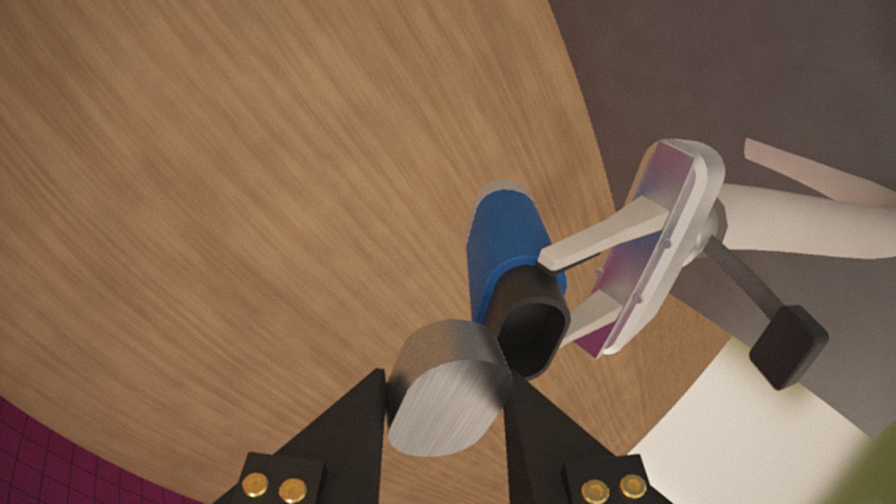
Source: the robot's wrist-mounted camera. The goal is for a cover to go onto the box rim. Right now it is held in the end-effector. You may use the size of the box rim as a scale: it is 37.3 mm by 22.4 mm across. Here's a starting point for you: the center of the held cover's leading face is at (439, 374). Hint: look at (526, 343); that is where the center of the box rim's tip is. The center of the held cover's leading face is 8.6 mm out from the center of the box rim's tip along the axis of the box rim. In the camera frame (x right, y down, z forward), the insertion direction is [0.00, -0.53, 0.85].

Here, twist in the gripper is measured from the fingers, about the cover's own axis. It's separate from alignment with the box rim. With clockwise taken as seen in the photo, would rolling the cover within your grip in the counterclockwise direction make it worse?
No
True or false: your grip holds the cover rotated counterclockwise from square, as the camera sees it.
False
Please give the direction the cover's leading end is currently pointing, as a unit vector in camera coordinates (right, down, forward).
[-0.19, -0.53, 0.83]
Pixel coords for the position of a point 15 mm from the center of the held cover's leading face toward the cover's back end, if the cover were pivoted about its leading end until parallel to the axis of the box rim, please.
(438, 413)
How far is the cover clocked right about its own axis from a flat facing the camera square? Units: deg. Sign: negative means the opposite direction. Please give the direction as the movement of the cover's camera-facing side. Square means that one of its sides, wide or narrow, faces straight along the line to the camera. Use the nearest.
+29
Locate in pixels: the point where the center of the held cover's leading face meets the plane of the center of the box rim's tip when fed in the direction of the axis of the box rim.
(439, 354)
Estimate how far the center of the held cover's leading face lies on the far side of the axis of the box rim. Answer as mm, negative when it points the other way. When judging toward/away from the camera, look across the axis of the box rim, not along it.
+1
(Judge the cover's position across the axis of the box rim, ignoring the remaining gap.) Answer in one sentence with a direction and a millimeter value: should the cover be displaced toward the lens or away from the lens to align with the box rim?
It should be displaced 1 mm toward the lens.
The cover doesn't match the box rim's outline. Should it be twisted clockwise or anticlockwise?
anticlockwise
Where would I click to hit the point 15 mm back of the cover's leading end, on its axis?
(448, 413)
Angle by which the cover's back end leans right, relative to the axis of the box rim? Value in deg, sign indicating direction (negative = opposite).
+11
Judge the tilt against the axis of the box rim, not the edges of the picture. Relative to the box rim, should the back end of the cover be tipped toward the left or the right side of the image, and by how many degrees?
Toward the left side, 11 degrees
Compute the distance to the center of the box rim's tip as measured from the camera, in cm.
13.2 cm
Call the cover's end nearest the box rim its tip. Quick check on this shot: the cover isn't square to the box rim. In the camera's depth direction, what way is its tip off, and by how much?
Toward the camera, 2°
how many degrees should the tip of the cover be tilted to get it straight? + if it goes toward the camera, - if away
-2°
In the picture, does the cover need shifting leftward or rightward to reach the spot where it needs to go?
It needs shifting rightward.
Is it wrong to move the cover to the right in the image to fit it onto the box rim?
No
